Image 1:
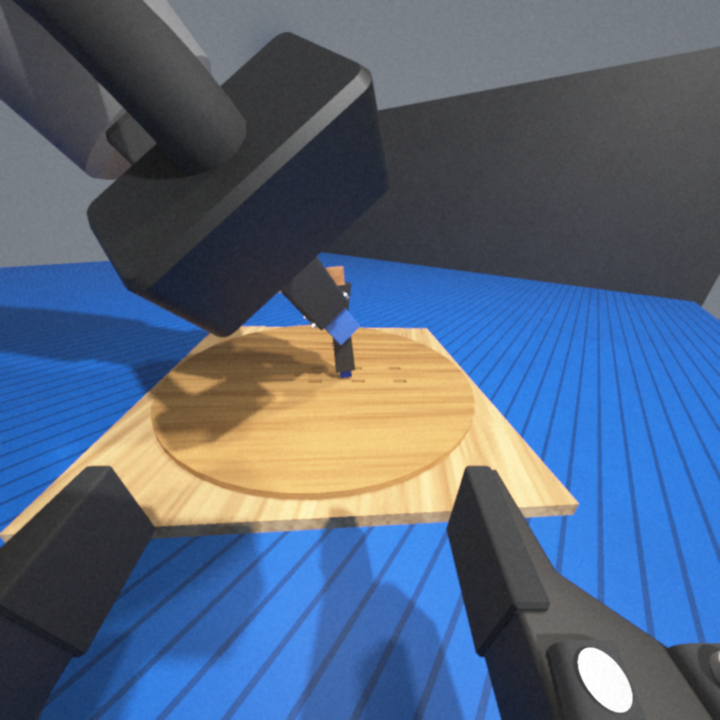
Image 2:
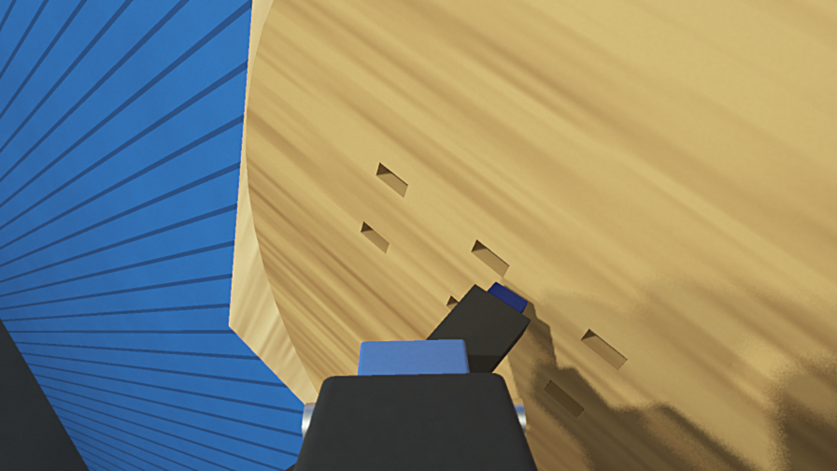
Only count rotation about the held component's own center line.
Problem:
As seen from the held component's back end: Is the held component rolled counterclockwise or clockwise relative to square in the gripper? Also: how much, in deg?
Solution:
clockwise, 16.8°
